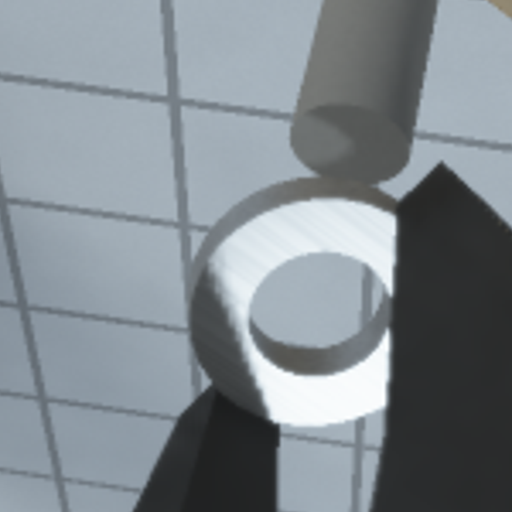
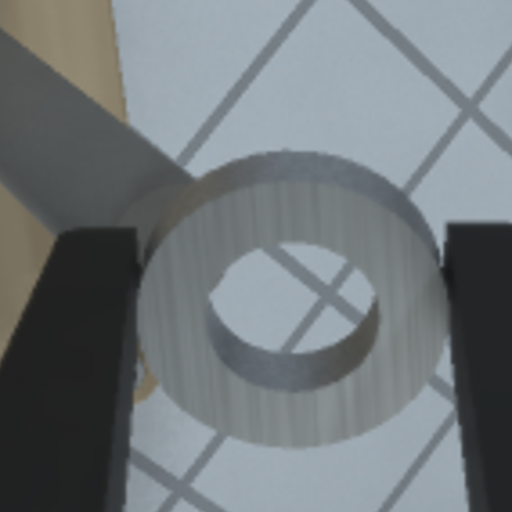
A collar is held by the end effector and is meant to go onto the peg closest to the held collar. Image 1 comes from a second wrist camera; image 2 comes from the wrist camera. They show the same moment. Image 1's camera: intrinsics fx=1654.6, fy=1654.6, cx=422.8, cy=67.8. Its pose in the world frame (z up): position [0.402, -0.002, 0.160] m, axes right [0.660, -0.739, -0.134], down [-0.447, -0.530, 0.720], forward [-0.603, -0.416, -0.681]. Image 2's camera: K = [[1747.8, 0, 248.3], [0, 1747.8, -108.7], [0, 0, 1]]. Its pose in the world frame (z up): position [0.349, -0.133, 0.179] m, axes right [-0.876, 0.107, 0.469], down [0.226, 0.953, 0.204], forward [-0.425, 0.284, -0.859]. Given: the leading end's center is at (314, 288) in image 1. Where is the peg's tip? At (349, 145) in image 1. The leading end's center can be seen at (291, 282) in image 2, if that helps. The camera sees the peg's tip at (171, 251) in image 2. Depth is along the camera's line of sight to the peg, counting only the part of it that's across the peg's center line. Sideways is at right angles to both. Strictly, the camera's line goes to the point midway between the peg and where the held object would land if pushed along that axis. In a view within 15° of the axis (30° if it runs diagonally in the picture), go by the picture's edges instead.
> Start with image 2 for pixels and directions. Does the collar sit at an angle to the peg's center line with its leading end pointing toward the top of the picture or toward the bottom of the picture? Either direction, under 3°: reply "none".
up
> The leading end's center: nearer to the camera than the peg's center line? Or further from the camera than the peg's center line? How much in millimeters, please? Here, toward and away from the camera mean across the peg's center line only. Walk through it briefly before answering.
Image 2: leading end at (291, 282), peg at (171, 251)
Image 1: leading end at (314, 288), peg at (349, 145)
Let g be the gap along the axis, d the offset away from image 2's camera, and s the offset downward in image 2
s ≈ -4.2 mm
In image 2 it looks 8.4 mm out along the axis: 0.57 g + 0.82 d + 0.02 s = 8.4
In image 1 it looks 13.2 mm out along the axis: 0.77 g + 0.06 d - 0.64 s = 13.2
Solving: g = 13.6 mm, d = 0.9 mm
Answer: further, 0.9 mm
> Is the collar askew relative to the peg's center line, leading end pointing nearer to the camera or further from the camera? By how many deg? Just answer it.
further, 16°
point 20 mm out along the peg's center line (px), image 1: (311, 320)
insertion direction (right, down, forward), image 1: [0.13, -0.72, 0.68]
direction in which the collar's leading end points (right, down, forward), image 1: [-0.16, -0.38, 0.91]
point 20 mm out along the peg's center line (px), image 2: (291, 357)
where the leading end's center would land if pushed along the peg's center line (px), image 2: (209, 216)
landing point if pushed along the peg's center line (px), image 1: (339, 172)
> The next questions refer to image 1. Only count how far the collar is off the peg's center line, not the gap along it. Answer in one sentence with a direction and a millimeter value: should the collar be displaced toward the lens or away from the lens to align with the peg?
It should be displaced 4.2 mm toward the lens.
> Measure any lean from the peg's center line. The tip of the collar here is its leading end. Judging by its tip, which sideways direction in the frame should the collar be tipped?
Right
